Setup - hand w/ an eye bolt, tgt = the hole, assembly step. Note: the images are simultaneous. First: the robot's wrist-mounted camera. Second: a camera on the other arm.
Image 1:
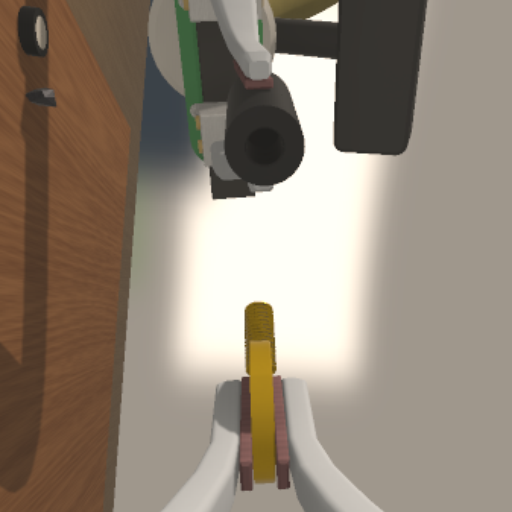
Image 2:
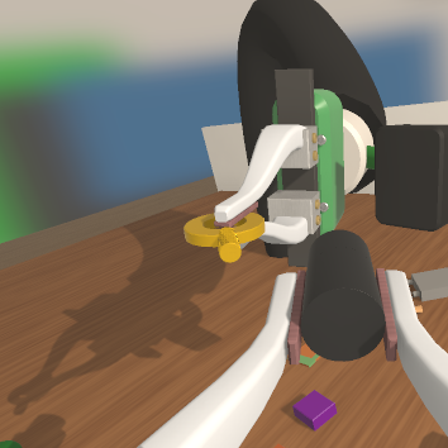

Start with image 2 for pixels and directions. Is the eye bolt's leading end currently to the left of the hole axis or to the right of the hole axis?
Left

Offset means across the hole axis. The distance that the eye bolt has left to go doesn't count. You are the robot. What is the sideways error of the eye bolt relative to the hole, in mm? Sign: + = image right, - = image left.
-27 mm

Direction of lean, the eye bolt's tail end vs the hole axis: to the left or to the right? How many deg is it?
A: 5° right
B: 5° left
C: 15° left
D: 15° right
C

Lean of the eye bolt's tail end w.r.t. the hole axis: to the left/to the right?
Left

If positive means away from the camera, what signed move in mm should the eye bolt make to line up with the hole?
-11 mm

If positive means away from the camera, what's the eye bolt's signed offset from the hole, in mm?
+11 mm

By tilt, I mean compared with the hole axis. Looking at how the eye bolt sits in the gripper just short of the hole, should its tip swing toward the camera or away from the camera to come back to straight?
Its tip should swing 5° away from the camera.

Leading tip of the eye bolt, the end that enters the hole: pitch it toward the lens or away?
Away

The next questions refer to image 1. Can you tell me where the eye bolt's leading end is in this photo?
(258, 309)

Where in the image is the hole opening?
(264, 147)

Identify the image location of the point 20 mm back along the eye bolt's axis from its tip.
(262, 396)

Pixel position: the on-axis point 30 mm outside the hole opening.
(273, 218)

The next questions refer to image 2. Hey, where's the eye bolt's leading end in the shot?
(230, 253)

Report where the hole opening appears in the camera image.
(339, 258)

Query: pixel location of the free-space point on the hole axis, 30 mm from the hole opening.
(336, 220)

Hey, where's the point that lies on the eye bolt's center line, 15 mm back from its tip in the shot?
(227, 235)

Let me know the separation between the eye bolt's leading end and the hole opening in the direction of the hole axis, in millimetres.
12

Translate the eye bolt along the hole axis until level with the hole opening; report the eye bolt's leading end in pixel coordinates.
(219, 272)

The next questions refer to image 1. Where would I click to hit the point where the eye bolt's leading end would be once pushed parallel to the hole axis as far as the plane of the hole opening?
(257, 278)
